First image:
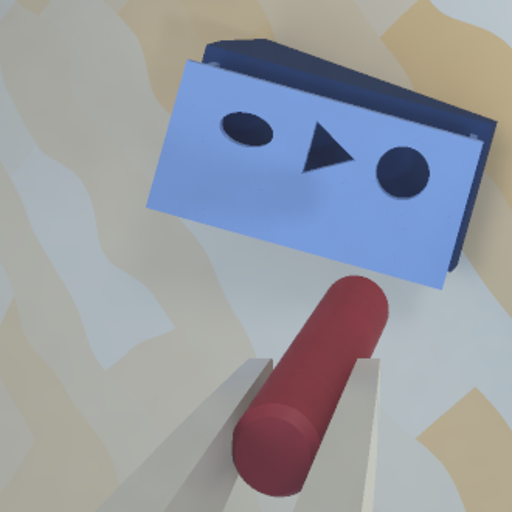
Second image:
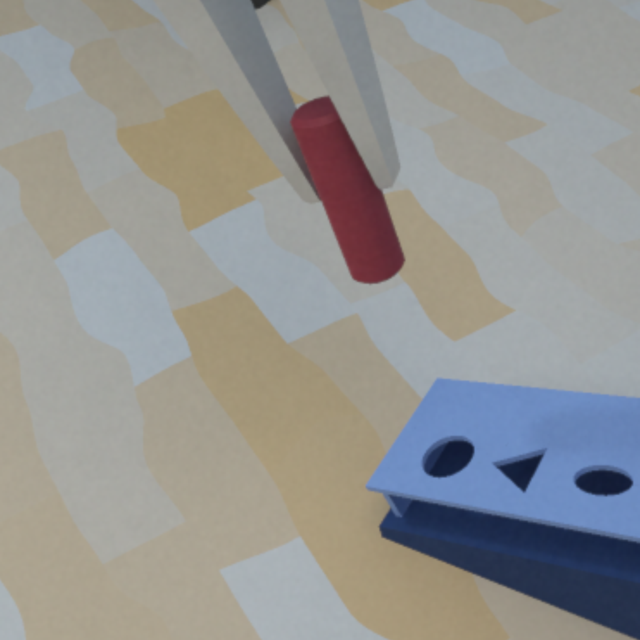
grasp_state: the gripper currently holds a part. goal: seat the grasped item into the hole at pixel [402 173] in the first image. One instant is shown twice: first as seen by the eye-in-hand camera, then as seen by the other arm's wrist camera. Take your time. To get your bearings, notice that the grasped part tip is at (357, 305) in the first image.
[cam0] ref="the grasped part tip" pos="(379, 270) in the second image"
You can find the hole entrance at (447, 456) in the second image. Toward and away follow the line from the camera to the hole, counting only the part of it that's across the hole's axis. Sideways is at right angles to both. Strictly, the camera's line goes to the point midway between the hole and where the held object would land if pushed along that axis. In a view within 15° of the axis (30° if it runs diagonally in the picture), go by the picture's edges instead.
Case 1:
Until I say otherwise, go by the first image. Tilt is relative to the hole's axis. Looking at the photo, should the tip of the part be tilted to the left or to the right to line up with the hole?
To the left.
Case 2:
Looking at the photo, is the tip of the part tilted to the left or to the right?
To the right.
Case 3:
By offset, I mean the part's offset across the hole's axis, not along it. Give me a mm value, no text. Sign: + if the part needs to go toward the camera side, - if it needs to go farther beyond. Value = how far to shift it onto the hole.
11.6
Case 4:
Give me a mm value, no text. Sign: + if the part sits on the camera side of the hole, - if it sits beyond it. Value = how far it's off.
-11.6
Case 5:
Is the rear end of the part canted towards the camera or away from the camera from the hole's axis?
Away
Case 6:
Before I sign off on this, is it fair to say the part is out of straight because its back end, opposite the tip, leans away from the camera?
Yes
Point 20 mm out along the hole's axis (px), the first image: (395, 190)
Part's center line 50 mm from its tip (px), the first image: (283, 436)
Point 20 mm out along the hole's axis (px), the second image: (429, 420)
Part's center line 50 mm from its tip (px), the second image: (326, 125)
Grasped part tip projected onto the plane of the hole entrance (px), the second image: (458, 433)
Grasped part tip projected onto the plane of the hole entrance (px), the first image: (398, 203)
